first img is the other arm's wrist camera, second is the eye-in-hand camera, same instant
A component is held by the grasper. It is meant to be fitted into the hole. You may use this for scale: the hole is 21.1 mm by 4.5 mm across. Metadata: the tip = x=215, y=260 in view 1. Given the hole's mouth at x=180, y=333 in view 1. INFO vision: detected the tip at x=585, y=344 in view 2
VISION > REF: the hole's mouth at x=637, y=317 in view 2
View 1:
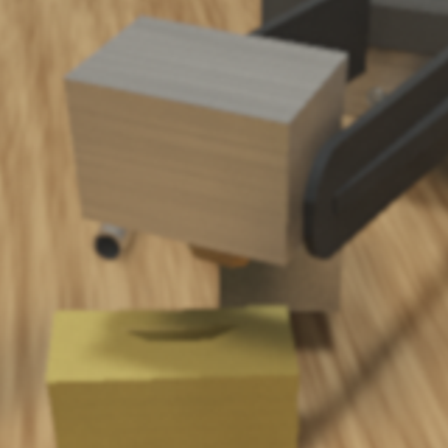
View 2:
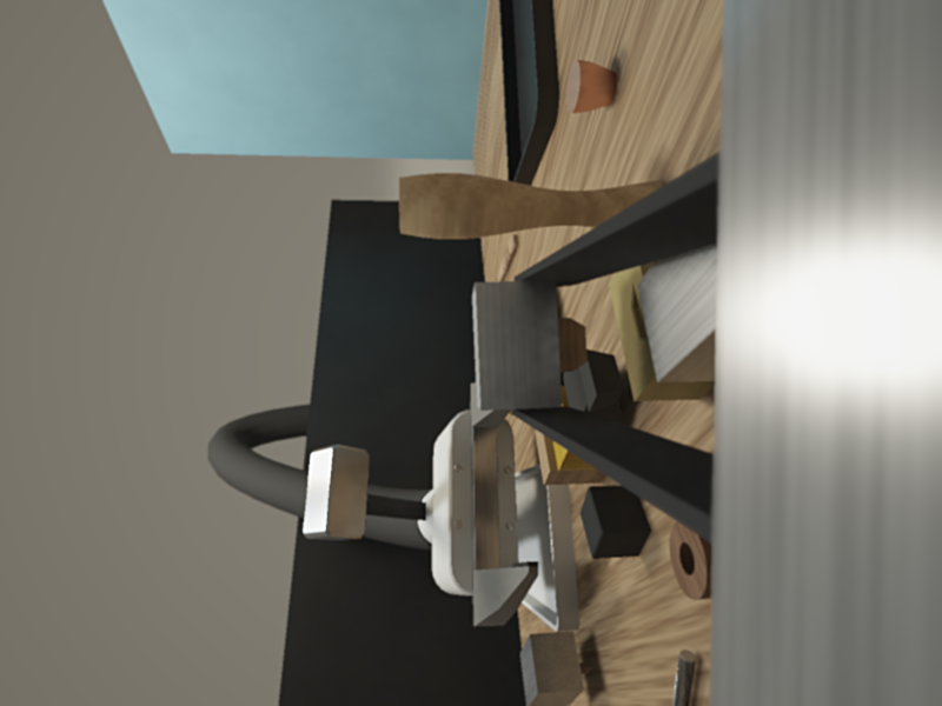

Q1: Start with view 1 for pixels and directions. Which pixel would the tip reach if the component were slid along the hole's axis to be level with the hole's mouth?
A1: x=218, y=343
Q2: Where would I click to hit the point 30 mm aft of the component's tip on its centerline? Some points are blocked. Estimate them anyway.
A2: x=209, y=85
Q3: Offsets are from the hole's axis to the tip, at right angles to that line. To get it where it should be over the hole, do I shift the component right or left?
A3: left
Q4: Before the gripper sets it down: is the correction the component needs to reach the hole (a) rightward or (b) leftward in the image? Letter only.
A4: b
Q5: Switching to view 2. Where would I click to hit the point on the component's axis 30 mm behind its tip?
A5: x=486, y=348
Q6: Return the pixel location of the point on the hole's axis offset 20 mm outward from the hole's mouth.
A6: x=573, y=318
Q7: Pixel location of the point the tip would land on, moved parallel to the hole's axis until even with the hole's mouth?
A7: x=637, y=343
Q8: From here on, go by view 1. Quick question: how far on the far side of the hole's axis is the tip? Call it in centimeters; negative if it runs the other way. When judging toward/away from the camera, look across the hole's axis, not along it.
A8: -0.37
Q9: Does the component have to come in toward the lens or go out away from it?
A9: out
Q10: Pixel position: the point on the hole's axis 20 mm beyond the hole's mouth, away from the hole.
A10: x=174, y=231
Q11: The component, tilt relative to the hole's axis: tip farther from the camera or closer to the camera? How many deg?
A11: Farther, 5°
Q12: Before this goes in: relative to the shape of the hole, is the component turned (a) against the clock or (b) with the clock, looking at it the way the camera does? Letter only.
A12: b
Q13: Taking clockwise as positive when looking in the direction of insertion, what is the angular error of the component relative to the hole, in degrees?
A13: 26°
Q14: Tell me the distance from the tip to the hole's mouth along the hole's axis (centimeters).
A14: 1.63 cm
